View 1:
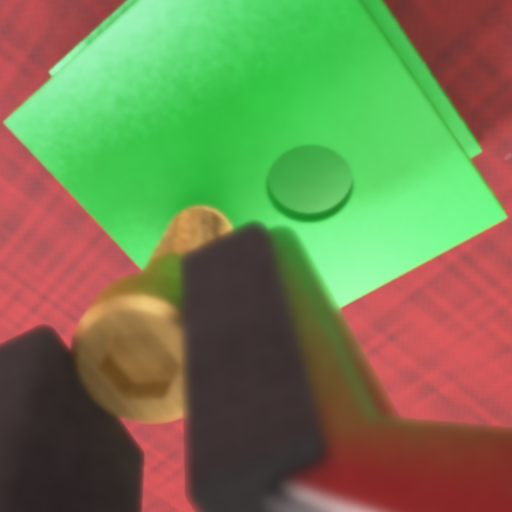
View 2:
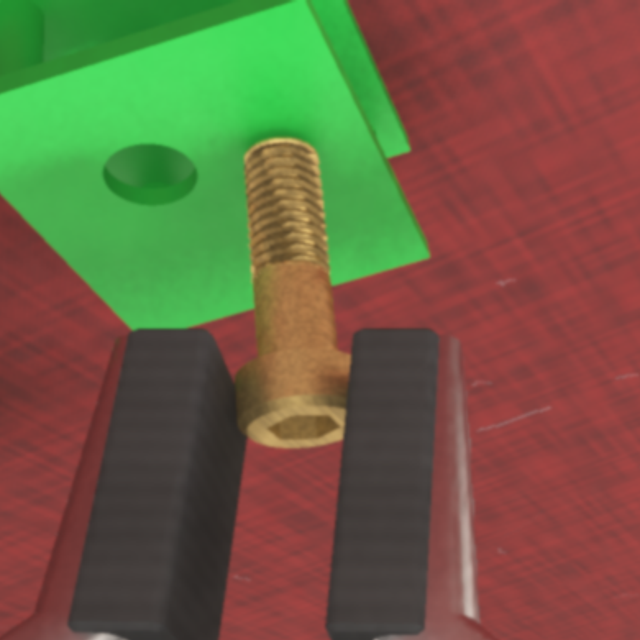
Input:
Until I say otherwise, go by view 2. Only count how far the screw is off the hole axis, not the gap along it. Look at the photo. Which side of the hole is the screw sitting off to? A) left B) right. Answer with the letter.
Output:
B
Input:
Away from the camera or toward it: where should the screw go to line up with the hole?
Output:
Away from it
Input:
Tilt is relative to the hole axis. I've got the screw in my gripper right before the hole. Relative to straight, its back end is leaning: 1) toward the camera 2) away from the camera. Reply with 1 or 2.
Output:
2
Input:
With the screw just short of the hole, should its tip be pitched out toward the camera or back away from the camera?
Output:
Back away from the camera
